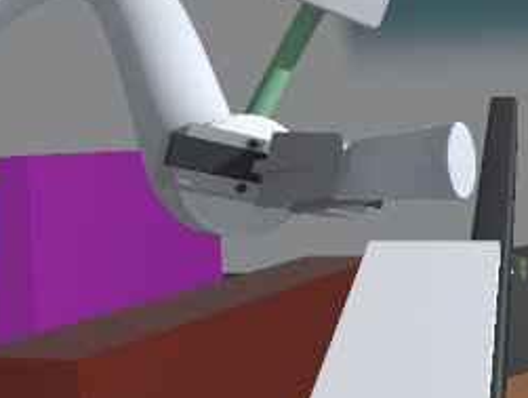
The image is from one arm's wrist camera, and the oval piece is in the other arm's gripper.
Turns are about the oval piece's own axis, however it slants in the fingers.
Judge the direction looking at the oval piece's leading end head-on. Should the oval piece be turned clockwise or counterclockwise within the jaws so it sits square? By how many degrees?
Clockwise, 17 degrees

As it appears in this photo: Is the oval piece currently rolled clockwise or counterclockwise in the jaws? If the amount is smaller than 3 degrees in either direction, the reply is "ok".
Counterclockwise
